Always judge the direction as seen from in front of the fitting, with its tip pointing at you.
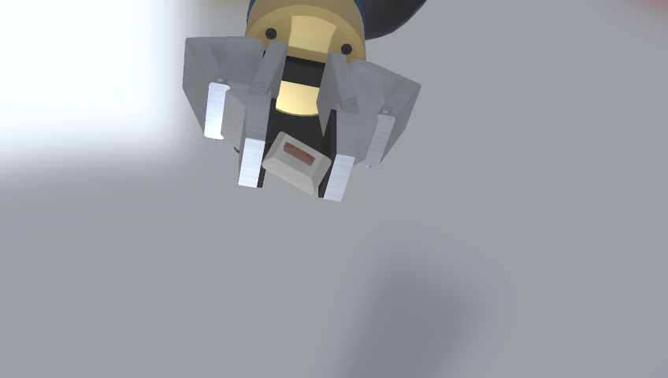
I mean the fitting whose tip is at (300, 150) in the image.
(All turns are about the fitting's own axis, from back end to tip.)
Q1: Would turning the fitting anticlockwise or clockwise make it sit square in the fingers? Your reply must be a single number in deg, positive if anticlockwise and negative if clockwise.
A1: 20
